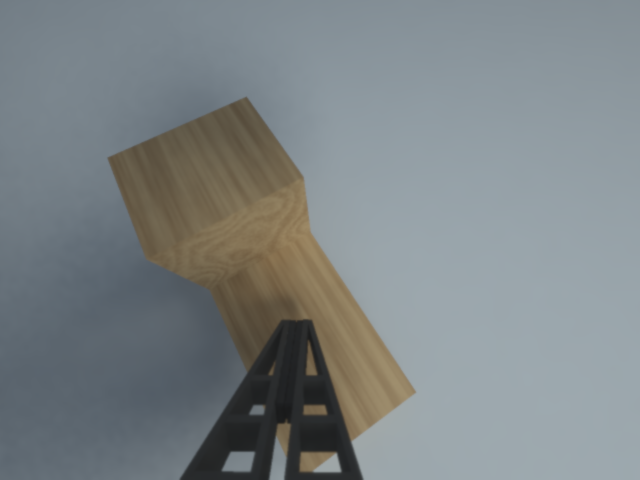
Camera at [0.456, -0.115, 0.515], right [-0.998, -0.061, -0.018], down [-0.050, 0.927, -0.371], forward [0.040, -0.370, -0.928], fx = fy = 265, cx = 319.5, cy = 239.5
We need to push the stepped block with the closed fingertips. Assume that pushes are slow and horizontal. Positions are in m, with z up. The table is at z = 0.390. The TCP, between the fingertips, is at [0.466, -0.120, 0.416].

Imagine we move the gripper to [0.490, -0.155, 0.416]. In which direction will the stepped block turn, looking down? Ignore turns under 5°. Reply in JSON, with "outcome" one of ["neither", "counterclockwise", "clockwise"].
{"outcome": "neither"}
